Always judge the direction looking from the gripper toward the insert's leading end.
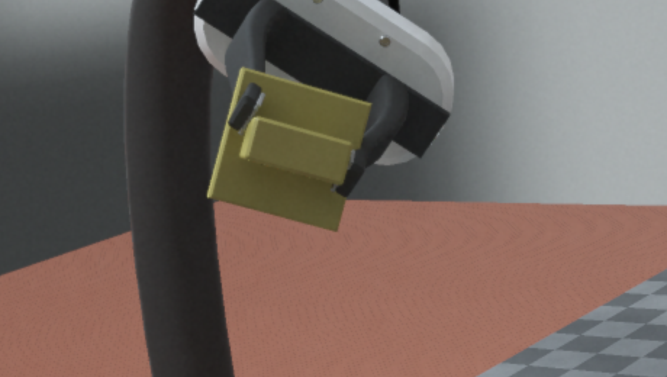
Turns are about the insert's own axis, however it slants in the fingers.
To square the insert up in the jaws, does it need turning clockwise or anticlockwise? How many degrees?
anticlockwise, 17°
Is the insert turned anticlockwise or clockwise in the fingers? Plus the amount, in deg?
clockwise, 17°
